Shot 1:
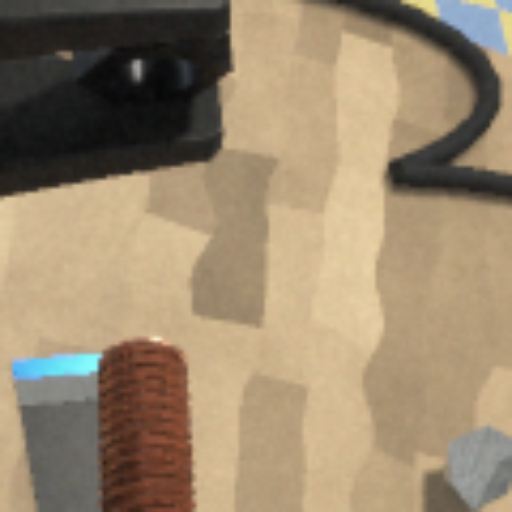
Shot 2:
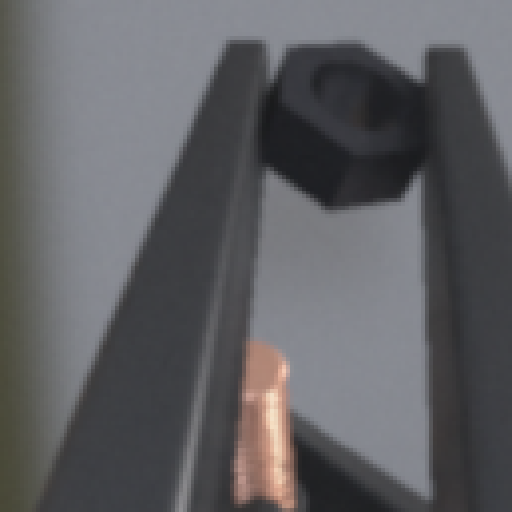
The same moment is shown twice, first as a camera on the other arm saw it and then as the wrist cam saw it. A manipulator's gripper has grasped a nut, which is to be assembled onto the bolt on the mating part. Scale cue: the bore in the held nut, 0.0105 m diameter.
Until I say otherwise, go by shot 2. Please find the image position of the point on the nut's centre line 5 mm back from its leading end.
(346,119)

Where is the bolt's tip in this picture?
(246,367)

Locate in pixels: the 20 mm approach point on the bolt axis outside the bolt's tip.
(234,251)

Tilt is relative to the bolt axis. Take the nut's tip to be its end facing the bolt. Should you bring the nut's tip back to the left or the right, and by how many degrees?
The right, 20°

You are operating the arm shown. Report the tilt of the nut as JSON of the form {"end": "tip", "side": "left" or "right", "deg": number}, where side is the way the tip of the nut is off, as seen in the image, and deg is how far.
{"end": "tip", "side": "left", "deg": 20}

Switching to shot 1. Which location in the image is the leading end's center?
(154,77)

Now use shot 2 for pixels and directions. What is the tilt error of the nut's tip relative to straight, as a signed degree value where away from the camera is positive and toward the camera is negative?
+5°

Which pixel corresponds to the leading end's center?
(330,153)

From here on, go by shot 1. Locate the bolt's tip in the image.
(142,360)

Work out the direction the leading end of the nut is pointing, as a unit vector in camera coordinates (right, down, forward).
[0.09, 0.99, -0.06]

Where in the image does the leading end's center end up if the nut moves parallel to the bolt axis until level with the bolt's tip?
(166,303)

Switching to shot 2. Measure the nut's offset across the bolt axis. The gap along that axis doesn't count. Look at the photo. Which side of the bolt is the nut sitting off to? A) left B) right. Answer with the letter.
B

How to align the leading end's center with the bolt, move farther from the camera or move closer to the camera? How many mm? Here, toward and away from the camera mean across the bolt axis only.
closer, 1.5 mm

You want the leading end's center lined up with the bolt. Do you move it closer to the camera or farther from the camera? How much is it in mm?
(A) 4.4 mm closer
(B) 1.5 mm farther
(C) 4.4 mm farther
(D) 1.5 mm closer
D

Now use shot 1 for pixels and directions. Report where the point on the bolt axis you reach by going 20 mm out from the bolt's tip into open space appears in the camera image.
(137,215)

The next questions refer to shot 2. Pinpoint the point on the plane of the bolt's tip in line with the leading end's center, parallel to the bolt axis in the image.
(334,354)

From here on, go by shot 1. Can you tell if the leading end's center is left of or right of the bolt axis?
right
